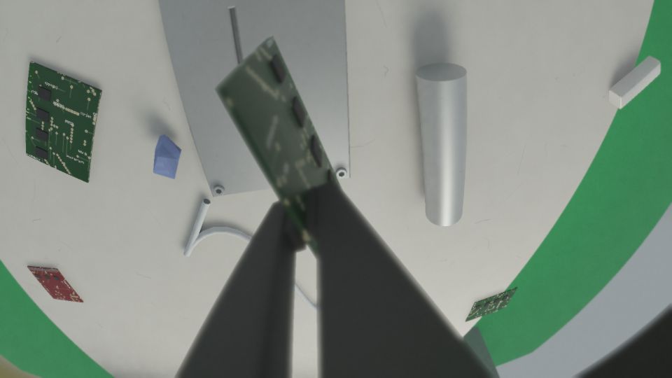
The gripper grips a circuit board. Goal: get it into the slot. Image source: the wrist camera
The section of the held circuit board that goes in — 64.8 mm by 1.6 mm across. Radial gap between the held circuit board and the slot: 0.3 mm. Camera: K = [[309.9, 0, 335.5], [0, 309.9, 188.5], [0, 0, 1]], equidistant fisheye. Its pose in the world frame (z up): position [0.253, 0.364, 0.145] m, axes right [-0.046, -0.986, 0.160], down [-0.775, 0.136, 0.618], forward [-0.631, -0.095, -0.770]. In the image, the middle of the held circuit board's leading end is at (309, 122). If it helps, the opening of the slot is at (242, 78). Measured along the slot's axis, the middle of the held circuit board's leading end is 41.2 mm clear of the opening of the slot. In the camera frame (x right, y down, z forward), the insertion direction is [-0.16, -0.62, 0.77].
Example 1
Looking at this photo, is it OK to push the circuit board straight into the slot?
Not yet. Swing the circuit board's tail end 7.1 degrees right, pivoting on its leading end. Turn it 17.4 degrees clockwise, as seen from its tail end. Move the circuit board 27.3 mm left and 1.5 mm towards the camera. Then slide it straight in.

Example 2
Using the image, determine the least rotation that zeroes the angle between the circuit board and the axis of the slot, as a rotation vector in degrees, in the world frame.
[7, -3, 0]

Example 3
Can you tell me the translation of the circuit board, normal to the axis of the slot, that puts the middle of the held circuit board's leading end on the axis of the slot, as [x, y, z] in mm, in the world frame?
[6.9, 26.5, 0.0]

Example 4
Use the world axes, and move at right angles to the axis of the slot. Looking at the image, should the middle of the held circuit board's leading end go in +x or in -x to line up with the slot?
+x

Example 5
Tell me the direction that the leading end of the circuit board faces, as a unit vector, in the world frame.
[-0.05, -0.12, -0.99]

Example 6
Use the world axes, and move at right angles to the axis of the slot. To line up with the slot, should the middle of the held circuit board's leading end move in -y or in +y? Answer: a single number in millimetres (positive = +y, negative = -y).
+26.5
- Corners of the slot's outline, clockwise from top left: (229, 9), (234, 8), (257, 138), (252, 139)
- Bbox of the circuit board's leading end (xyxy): [269, 38, 342, 190]
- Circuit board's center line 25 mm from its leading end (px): (306, 159)
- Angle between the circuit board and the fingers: 9.3 degrees
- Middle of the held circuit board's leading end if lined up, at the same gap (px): (230, 115)
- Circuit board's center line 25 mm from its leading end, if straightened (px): (317, 161)
